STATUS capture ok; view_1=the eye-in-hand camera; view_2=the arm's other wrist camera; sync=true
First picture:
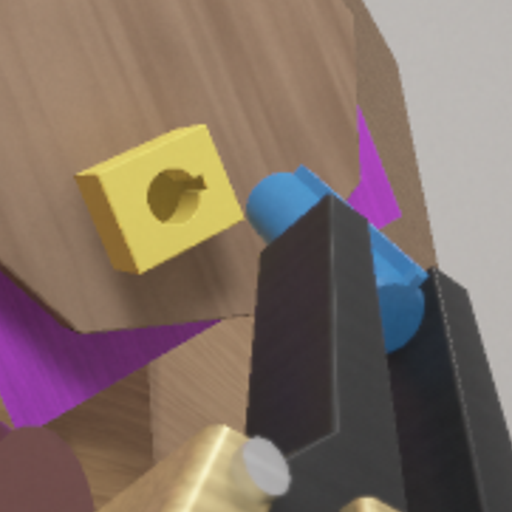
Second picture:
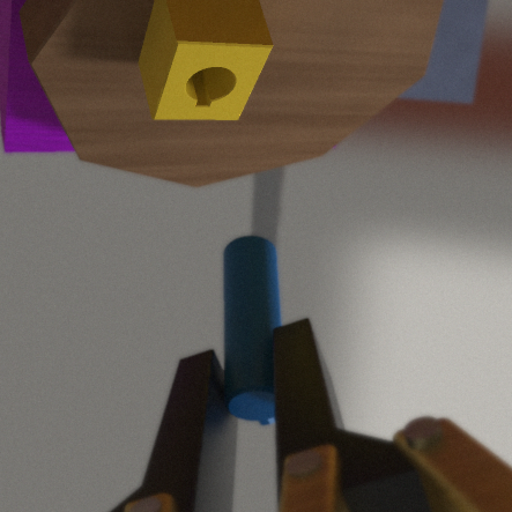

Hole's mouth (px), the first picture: (174, 197)
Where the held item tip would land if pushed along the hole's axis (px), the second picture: (204, 85)
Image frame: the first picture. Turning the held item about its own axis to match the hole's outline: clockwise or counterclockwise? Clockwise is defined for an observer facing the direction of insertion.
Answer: Clockwise
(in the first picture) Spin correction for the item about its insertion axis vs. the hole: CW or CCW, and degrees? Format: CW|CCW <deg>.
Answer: CW 34
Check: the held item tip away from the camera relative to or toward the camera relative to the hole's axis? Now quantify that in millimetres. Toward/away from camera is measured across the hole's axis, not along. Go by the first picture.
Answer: 1 mm away
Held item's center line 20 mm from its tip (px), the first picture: (327, 255)
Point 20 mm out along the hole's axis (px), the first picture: (215, 196)
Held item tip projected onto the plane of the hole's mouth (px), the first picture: (177, 203)
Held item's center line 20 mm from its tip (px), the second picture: (252, 326)
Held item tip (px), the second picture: (249, 252)
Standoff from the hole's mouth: 43 mm
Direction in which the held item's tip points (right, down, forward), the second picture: [-0.04, -0.79, 0.61]
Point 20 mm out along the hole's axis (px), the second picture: (231, 159)
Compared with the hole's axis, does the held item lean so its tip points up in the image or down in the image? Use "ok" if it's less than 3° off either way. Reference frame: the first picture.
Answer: Up
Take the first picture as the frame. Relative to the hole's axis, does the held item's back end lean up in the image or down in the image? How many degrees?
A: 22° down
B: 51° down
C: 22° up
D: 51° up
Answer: A
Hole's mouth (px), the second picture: (210, 85)
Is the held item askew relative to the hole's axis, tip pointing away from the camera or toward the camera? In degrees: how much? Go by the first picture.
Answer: 6° away
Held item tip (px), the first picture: (277, 203)
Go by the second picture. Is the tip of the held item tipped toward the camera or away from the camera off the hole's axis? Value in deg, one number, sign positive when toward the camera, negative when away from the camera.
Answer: -21
